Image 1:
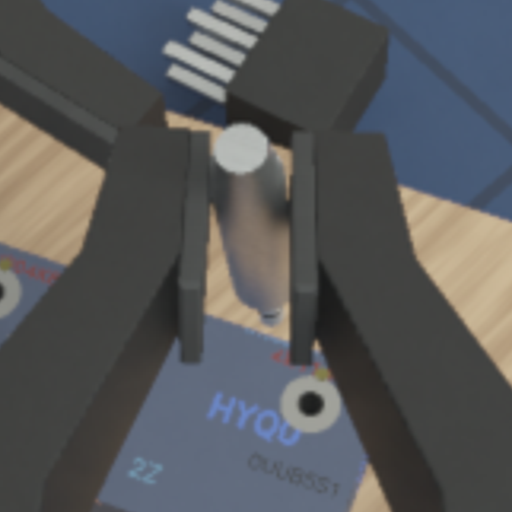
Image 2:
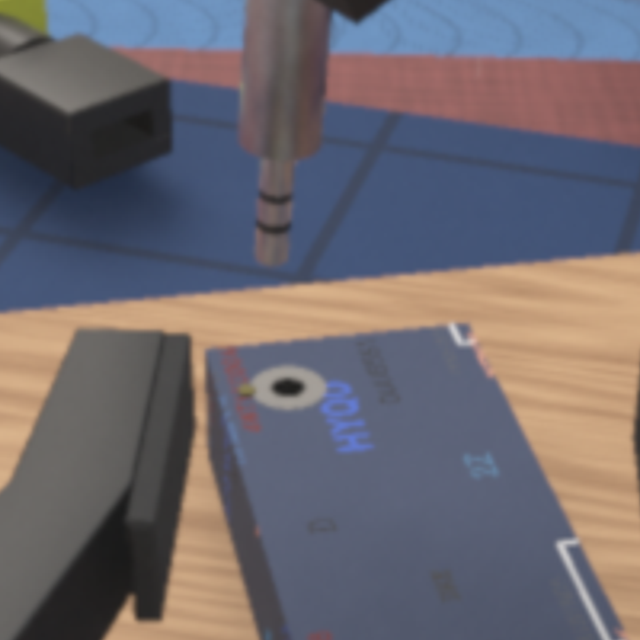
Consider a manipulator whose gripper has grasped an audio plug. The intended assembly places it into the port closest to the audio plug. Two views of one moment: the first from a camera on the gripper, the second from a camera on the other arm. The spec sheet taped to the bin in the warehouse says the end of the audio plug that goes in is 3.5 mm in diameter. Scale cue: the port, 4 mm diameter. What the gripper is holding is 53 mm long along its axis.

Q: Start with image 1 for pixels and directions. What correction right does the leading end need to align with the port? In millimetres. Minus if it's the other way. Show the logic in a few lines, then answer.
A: Leading end at [271, 315], port at [310, 404]
Gap along the axis ≈ 21.0 mm
Pushed straight in, it lands at [273, 369]
Its miss has a component of 36.3 px left
Scale that way ≈ 6.87 px/mm
Offset = 36.3 / 6.87 = 5.3 mm
Answer: 5.3

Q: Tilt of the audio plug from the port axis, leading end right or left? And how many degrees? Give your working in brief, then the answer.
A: Leading end at [271, 315]
50 mm back along its center line: [243, 160]
If it were straight, that would be at [263, 137]
The difference has a component of 20.8 px left
At about 9.54 px/mm, that's 20.8 / 9.54 = 2.2 mm
Its top leans asin(2.2 / 50) = 3° that way, so its leading end points right
Answer: right, 3°

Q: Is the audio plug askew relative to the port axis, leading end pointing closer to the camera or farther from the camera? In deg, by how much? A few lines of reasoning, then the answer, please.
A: Leading end at [271, 315]
50 mm back along its center line: [243, 160]
If it were straight, that would be at [263, 137]
The difference has a component of 21.5 px closer to the camera
At about 8.42 px/mm, that's 21.5 / 8.42 = 2.6 mm
Its top leans asin(2.6 / 50) = 3° that way, so its leading end points farther from the camera
Answer: farther, 3°

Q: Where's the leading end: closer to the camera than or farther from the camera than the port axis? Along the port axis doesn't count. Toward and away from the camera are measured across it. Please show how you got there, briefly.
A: Image 1: leading end at [271, 315], port at [310, 404]
Image 2: leading end at [271, 260], port at [288, 387]
Let g be the gap along the axis, d the offset away from image 1's camera, and s the offset to the right in image 1
s ≈ -5.3 mm
In image 1 it looks 11.7 mm out along the axis: 0.32 g + 0.95 d + 0.03 s = 11.7
In image 2 it looks 13.3 mm out along the axis: 0.83 g - 0.29 d + 0.47 s = 13.3
Solving: g = 20.9 mm, d = 5.4 mm
Answer: farther

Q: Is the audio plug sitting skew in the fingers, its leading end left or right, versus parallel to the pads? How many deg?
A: right, 5°
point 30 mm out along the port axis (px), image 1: [312, 328]
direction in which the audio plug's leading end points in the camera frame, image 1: [0.07, 0.37, 0.93]
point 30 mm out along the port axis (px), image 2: [288, 151]
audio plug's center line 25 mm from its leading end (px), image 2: [286, 39]
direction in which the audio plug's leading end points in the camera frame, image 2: [-0.11, 0.79, 0.60]
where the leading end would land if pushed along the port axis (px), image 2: [271, 424]

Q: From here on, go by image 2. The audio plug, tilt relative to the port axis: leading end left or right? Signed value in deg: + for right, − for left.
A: -4

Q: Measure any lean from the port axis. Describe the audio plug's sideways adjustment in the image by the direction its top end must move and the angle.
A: Left, 4°
